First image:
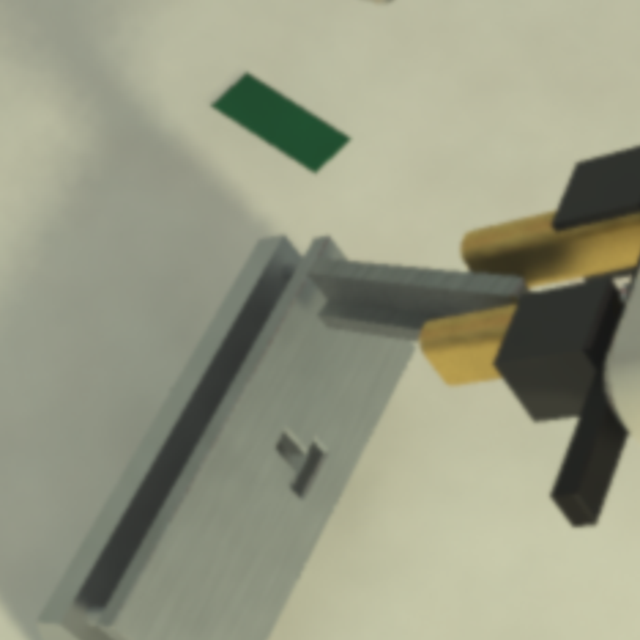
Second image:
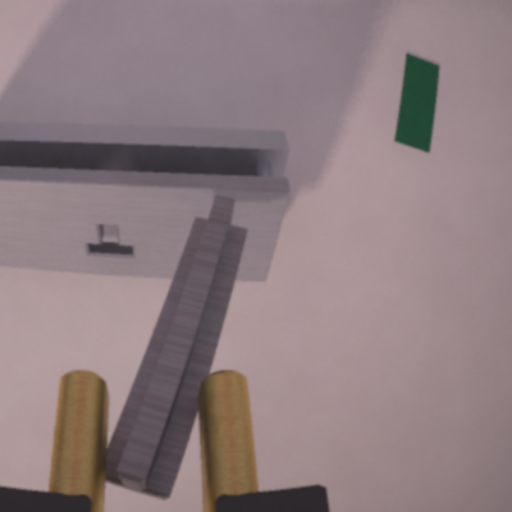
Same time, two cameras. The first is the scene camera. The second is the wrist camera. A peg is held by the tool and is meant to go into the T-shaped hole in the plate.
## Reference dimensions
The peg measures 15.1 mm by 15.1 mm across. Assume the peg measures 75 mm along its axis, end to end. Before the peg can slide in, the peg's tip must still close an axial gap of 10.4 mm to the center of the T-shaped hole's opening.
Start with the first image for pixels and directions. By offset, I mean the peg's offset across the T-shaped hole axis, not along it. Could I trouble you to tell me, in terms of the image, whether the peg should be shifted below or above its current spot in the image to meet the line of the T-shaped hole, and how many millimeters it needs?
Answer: Below, 44 mm
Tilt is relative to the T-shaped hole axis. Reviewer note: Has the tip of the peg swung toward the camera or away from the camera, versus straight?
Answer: The tip has swung 10° away from the camera.
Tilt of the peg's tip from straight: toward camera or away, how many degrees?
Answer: Away, 10°
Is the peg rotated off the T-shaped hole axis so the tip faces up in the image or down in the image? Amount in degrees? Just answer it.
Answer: Up, 10°
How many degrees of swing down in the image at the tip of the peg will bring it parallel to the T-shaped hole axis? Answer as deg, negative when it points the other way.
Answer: 10
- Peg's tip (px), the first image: (326, 285)
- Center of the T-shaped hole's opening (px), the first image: (298, 457)
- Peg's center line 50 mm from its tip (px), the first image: (456, 301)
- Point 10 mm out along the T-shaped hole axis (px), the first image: (325, 456)
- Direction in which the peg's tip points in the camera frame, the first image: [-0.58, -0.25, 0.78]
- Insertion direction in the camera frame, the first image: [-0.70, -0.04, 0.72]
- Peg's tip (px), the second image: (223, 213)
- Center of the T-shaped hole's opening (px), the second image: (109, 241)
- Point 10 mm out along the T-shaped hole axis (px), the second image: (104, 265)
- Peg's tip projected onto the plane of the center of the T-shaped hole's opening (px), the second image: (222, 188)
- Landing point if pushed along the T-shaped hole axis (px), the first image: (297, 290)
